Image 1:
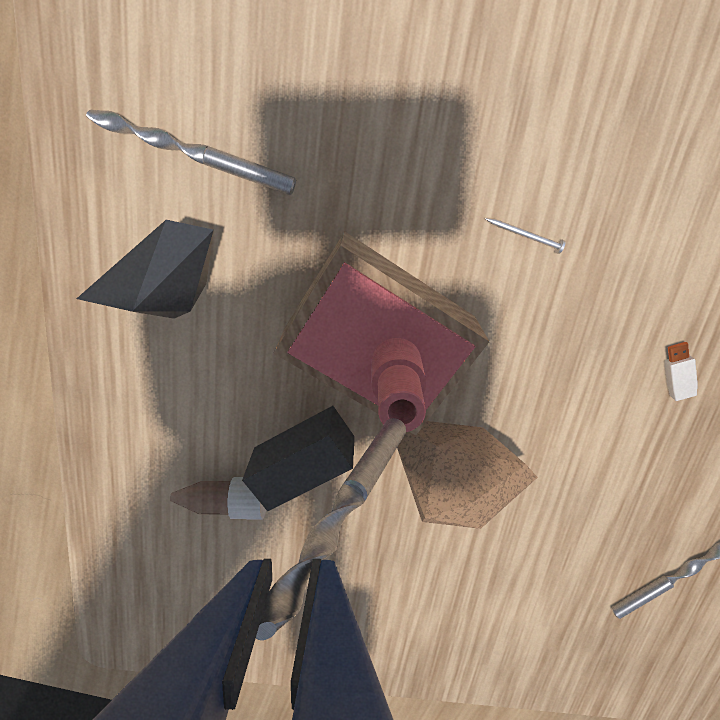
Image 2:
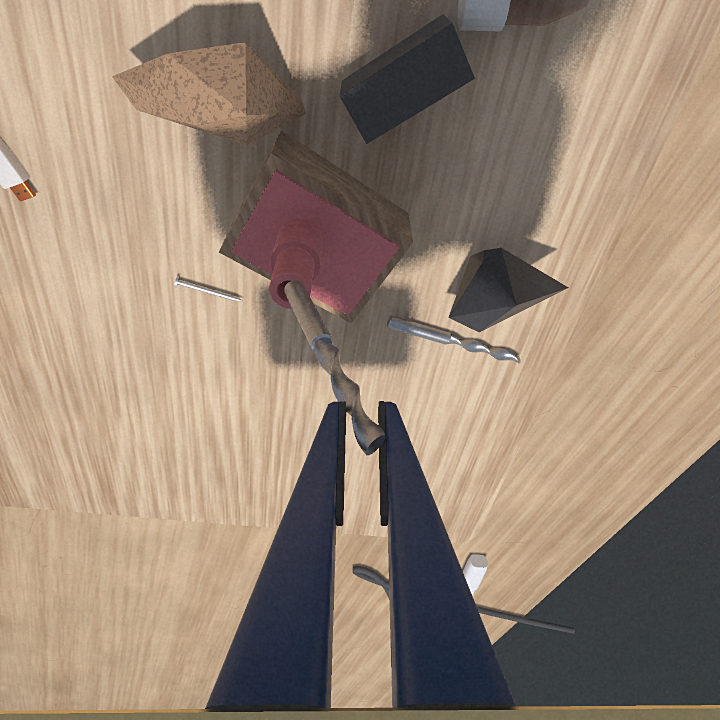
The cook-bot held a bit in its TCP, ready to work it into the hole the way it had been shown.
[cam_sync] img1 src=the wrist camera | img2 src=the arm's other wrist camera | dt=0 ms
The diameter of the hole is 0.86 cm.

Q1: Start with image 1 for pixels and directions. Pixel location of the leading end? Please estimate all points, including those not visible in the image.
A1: (395, 427)
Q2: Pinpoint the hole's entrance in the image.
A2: (402, 412)
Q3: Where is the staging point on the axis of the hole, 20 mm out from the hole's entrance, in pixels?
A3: (406, 448)
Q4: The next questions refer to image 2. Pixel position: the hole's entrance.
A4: (289, 291)
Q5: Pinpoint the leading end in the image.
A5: (293, 288)
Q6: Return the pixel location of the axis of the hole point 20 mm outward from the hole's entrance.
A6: (282, 324)
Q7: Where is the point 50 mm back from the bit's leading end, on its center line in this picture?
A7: (339, 377)
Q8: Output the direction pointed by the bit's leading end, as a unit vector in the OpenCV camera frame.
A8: [-0.35, -0.58, 0.73]
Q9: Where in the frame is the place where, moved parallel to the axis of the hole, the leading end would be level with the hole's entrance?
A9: (294, 283)
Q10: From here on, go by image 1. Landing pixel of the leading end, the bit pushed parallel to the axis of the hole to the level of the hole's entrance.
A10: (395, 422)
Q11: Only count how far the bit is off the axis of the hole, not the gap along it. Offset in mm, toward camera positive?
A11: -3.0 mm
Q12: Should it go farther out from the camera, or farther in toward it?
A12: Farther in toward the camera, 3.0 mm.
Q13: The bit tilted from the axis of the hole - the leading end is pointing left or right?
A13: Right
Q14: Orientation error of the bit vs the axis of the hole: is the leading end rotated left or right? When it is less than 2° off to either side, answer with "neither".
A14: Right
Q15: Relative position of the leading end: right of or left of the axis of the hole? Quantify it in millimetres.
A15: Left, 2.4 mm
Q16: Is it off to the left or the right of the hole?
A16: left
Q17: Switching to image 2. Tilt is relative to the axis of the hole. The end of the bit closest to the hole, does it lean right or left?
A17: It leans left.
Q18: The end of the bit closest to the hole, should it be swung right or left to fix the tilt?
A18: It should be swung right.
